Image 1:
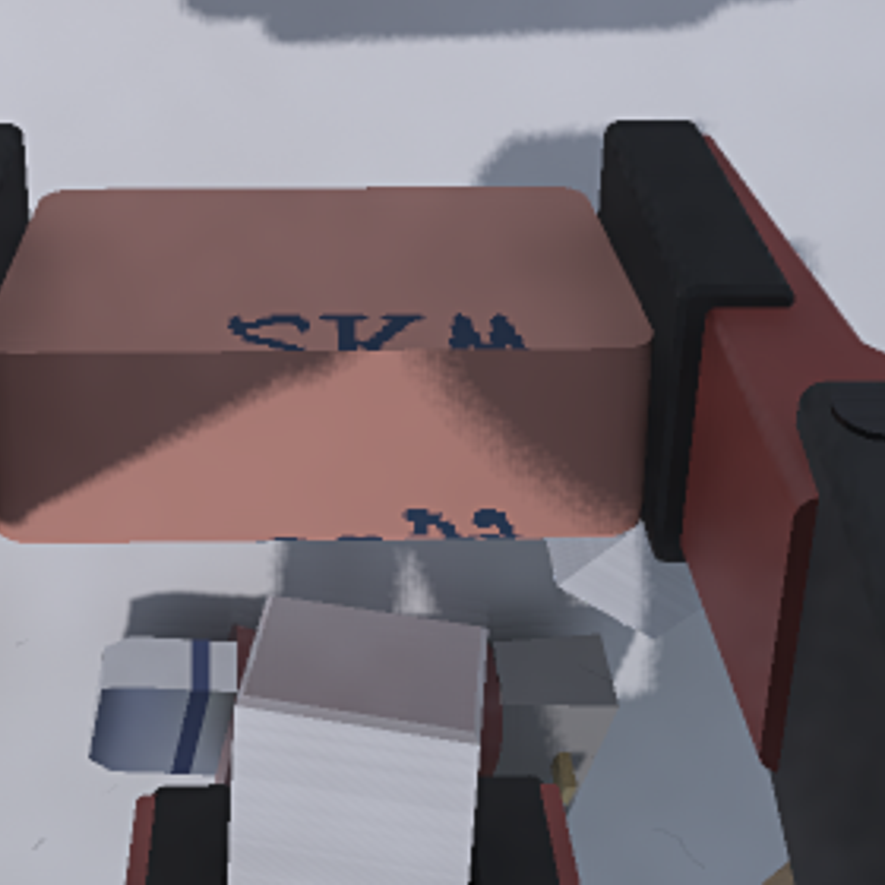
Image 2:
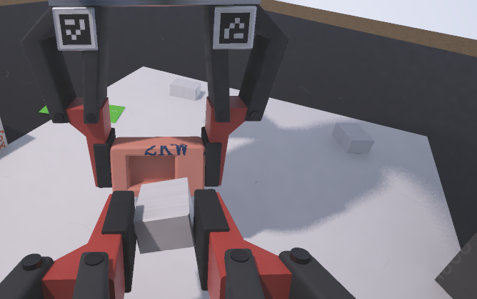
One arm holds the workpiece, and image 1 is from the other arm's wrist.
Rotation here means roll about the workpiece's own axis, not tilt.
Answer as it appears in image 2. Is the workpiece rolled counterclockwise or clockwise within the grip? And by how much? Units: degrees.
10 deg counterclockwise
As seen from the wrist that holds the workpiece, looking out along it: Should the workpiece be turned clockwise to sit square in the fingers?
Yes
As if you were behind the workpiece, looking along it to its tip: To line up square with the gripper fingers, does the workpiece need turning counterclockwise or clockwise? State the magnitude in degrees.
10 deg clockwise
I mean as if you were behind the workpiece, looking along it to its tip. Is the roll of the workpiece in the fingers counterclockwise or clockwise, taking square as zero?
Counterclockwise
